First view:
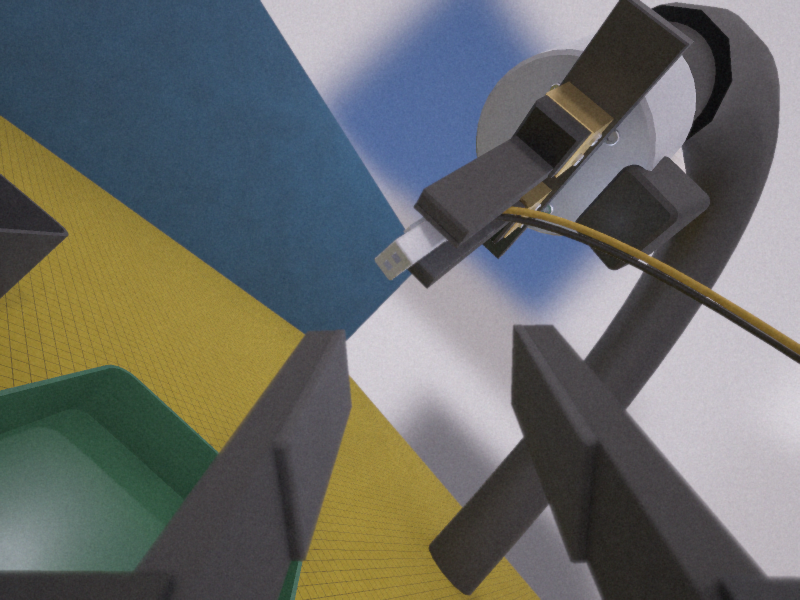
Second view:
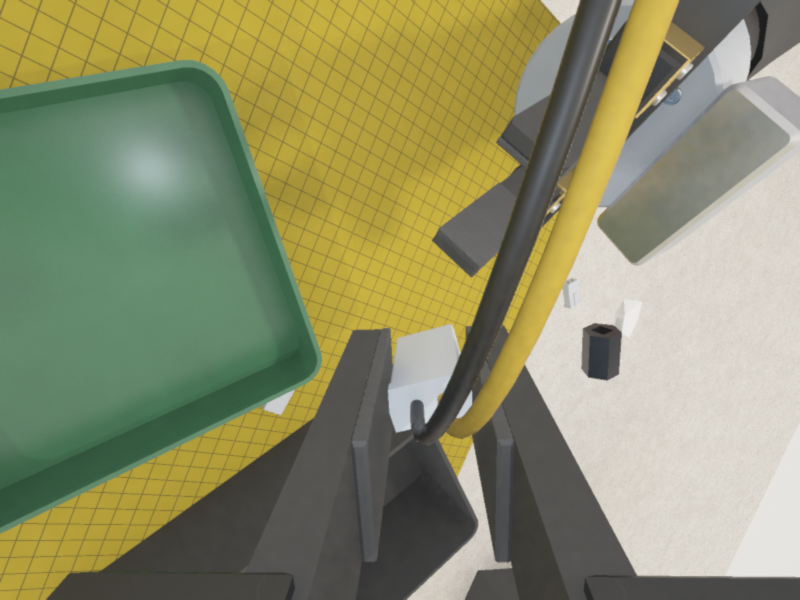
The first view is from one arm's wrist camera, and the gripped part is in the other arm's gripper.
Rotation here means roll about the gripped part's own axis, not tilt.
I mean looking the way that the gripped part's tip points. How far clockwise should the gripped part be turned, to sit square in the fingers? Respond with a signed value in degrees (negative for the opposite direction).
14
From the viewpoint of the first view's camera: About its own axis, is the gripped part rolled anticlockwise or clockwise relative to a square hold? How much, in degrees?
clockwise, 14°
